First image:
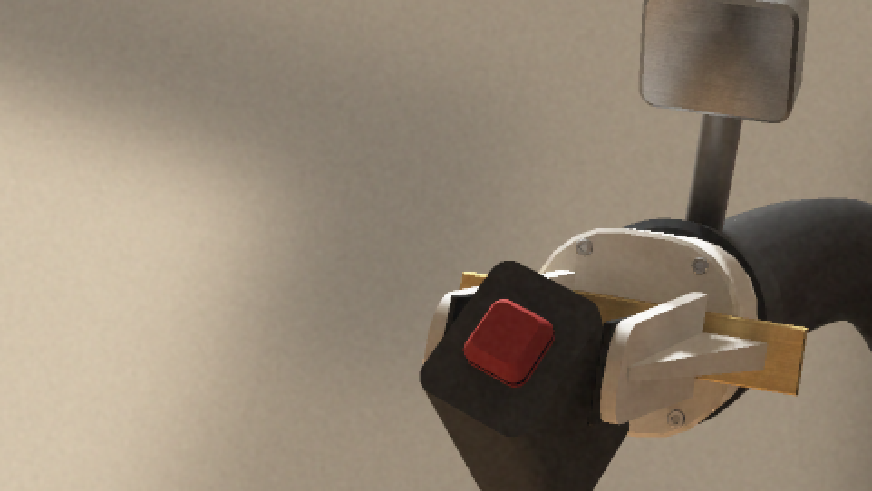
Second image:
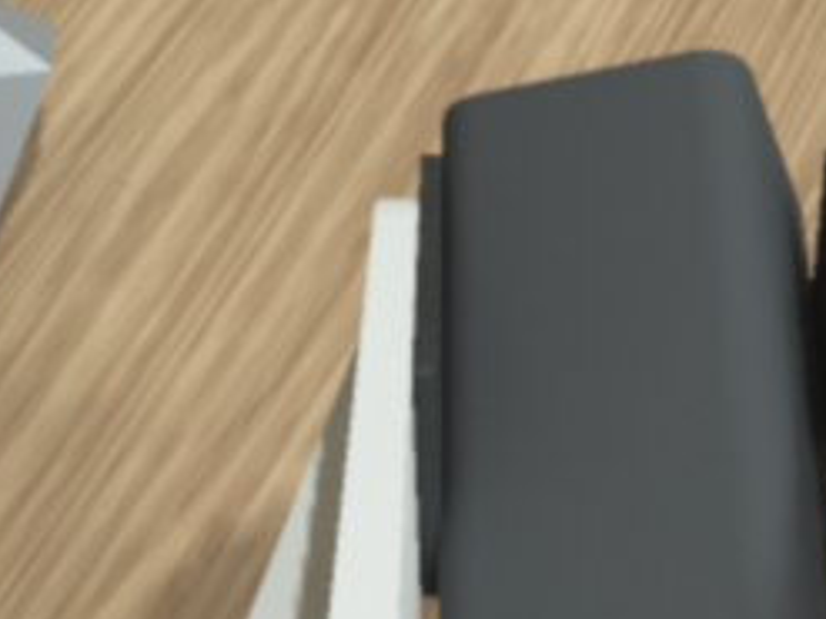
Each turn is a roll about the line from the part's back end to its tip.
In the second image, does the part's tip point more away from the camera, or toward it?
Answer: Away
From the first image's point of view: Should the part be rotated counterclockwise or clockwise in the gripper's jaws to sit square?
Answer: Counterclockwise
